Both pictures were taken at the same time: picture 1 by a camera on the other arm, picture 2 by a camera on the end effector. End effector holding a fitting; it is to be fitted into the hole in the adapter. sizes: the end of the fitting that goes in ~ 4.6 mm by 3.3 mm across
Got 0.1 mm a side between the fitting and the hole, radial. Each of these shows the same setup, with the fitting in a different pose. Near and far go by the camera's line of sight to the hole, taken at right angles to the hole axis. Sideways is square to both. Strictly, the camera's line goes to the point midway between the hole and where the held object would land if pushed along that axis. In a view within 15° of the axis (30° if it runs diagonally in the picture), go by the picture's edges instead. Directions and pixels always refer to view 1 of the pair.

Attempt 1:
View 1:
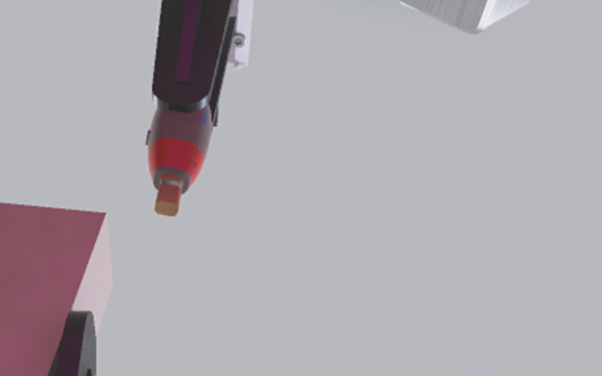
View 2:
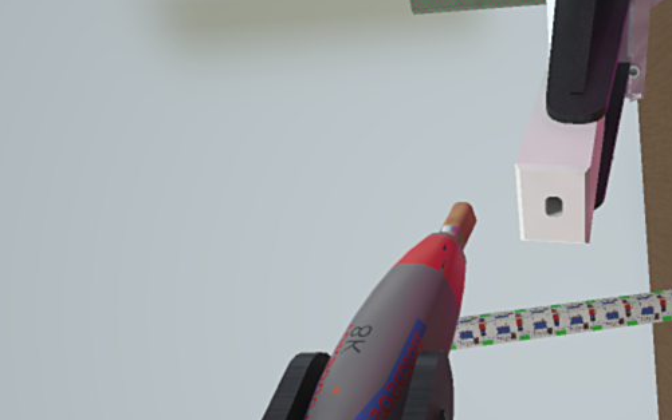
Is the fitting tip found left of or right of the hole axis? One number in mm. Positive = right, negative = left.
16

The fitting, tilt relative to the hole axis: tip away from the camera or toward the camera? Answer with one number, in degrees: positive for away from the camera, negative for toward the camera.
-5.8

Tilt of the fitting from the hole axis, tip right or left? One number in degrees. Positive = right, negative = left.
1.6

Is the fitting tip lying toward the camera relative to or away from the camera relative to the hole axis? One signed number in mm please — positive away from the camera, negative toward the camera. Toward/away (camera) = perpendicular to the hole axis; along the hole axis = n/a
7

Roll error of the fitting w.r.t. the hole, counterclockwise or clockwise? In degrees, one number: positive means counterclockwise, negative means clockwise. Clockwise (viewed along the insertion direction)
9.7

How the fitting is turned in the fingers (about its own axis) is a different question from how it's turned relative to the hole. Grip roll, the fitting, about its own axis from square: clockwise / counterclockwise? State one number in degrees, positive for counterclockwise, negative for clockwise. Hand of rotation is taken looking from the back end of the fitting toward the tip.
10.1

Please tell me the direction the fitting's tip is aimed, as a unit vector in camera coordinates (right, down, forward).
[-0.11, 0.62, -0.78]

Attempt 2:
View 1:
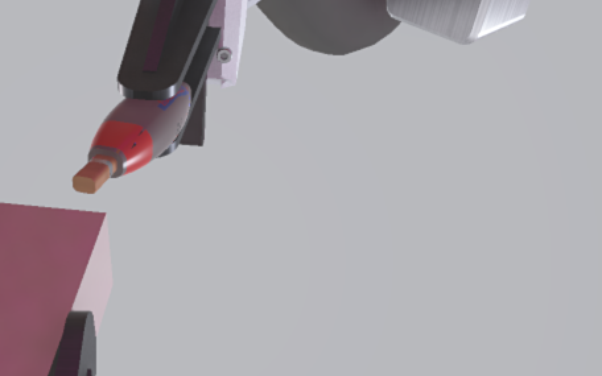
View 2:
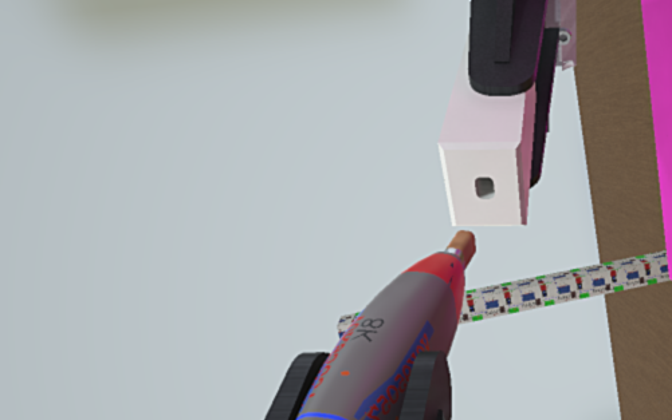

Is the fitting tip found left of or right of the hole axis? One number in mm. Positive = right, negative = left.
1

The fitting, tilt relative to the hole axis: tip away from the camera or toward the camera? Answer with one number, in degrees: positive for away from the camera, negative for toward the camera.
-5.7

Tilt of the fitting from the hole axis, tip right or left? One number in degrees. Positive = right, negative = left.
-12.7

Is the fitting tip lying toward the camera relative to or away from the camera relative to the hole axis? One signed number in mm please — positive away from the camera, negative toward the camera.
1

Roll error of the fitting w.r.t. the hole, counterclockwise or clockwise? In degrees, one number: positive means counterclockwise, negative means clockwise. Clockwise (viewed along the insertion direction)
0.0

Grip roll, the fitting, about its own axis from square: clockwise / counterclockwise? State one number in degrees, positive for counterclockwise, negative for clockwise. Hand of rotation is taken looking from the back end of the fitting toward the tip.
-0.8

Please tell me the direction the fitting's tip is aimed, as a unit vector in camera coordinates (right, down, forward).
[-0.32, 0.51, -0.80]

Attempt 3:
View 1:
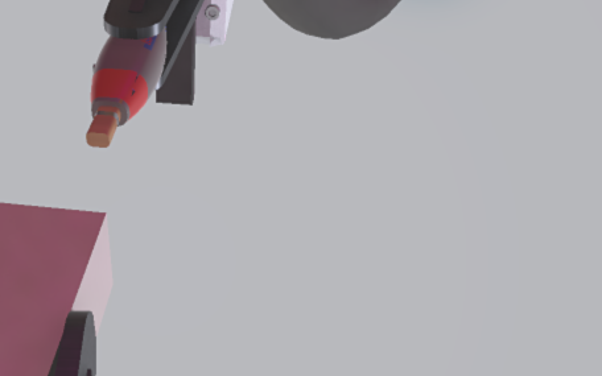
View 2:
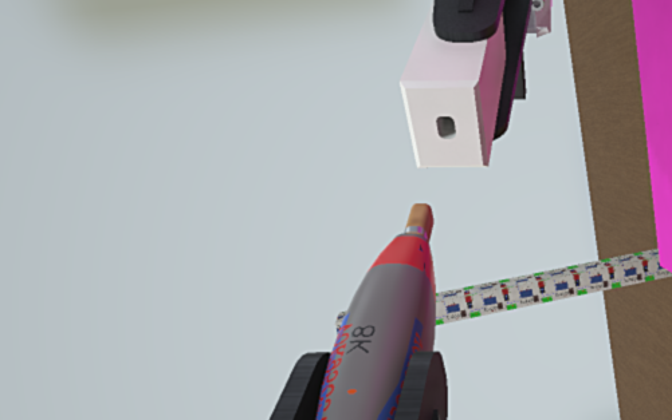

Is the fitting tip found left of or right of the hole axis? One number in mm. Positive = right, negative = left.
0

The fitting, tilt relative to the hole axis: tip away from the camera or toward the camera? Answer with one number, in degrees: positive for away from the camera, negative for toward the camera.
0.0

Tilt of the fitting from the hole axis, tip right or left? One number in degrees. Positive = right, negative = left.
0.0

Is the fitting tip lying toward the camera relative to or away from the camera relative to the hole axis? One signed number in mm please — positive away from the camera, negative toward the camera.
0

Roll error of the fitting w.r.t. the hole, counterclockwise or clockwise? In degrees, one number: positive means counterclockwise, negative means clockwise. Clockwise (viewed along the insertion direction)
0.0

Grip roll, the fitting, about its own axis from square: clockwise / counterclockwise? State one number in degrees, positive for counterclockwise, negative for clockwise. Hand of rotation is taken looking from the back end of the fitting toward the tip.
0.0

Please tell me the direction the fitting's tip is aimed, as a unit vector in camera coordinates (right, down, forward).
[-0.16, 0.68, -0.71]
